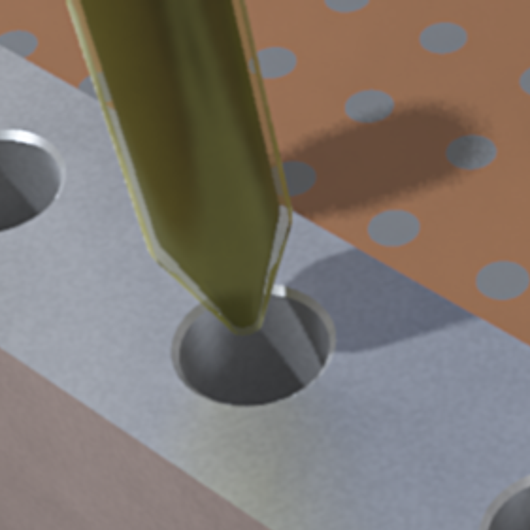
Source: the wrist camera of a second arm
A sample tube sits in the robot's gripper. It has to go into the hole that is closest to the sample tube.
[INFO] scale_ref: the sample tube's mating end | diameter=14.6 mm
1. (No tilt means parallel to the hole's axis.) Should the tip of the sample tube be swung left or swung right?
It should be swung left.

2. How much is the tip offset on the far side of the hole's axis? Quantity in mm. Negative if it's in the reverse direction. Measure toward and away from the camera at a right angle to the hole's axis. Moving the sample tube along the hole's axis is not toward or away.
2

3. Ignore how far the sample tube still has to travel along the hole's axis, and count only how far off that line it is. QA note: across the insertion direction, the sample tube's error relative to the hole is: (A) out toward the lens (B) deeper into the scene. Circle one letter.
B

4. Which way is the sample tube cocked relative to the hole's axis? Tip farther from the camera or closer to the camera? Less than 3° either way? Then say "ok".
ok

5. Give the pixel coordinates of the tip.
[245, 322]

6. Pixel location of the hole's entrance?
[253, 343]

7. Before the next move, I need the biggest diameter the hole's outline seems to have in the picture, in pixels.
153

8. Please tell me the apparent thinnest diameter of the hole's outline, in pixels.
111

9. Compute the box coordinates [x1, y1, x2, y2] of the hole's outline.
[178, 288, 329, 401]

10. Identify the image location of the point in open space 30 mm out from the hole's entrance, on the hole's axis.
[207, 104]

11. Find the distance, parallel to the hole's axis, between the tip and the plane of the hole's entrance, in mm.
2 mm

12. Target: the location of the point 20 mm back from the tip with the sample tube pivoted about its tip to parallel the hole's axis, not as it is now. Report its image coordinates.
[215, 168]

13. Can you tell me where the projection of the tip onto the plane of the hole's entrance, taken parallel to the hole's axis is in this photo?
[247, 333]
